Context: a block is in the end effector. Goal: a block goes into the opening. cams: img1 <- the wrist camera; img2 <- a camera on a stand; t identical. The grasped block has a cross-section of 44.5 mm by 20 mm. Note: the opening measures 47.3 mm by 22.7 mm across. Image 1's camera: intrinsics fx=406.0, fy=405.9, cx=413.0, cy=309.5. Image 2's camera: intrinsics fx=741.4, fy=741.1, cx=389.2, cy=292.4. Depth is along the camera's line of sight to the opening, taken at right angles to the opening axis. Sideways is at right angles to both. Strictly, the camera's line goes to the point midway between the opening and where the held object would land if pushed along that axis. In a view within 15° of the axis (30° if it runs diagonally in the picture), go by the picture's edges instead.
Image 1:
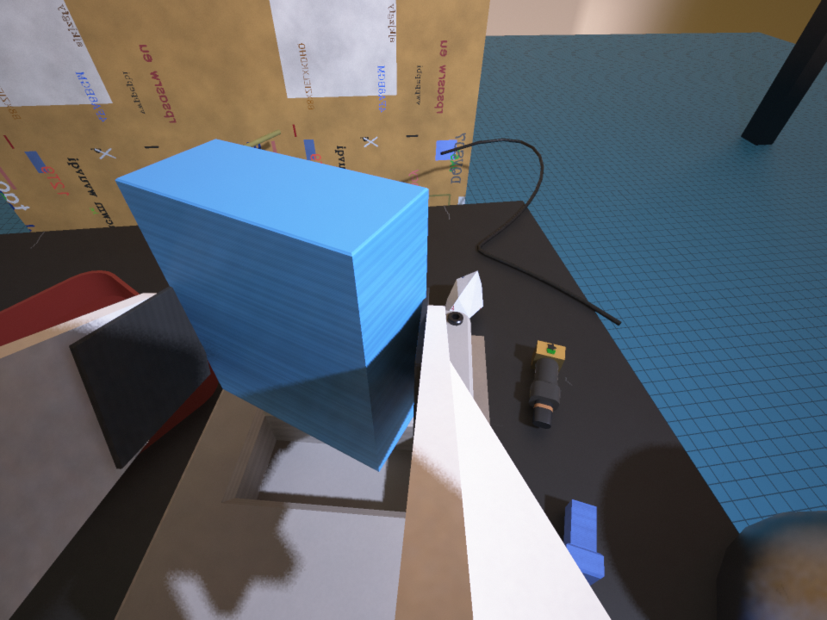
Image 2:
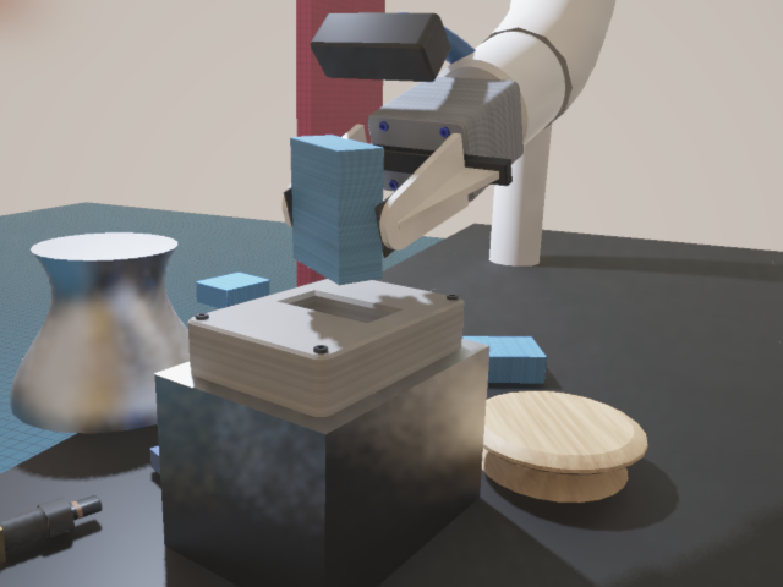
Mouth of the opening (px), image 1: [338, 457]
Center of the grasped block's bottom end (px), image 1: [322, 395]
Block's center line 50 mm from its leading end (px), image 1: [273, 203]
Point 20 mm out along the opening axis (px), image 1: [328, 418]
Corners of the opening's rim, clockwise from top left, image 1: [263, 412], [430, 424], [426, 511], [232, 495]
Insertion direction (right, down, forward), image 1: [-0.02, 0.70, 0.71]
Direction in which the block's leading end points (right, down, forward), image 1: [0.00, 0.74, 0.67]
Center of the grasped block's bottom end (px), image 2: [335, 268]
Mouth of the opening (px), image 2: [339, 305]
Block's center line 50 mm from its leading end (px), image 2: [335, 150]
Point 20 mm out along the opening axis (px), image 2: [339, 261]
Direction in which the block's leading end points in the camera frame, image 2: [-0.02, 0.95, 0.32]
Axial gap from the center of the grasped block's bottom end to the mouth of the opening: 18.6 mm
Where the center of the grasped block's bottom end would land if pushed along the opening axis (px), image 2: [335, 309]
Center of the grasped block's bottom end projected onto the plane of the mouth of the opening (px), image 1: [331, 432]

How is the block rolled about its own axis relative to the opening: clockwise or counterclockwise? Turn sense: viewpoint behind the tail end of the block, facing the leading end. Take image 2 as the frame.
Clockwise

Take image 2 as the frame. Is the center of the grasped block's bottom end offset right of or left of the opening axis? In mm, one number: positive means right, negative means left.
-1.7

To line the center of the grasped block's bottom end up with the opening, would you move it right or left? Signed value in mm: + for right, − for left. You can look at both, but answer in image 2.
1.7

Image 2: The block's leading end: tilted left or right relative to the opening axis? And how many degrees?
Right, 1°

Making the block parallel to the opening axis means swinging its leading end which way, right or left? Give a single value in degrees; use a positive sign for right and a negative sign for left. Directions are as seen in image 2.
-1

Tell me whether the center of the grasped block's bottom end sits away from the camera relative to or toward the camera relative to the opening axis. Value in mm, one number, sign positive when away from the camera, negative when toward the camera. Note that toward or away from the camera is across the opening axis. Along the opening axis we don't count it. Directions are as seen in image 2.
-7.3

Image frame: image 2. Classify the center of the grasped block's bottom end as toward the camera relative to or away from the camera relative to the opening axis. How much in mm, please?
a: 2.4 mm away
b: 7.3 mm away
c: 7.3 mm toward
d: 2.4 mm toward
c

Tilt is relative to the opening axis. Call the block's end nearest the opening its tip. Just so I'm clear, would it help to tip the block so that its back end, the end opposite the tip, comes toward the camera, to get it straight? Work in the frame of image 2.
No

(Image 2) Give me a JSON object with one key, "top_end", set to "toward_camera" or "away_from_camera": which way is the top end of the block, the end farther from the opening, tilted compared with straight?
{"top_end": "toward_camera"}

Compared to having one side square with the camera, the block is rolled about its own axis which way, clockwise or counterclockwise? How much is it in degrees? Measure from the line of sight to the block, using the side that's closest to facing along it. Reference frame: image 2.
Counterclockwise, 27°

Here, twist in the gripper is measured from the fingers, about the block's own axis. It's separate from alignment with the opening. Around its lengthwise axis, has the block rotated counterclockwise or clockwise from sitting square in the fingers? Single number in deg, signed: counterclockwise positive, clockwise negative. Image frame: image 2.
-24
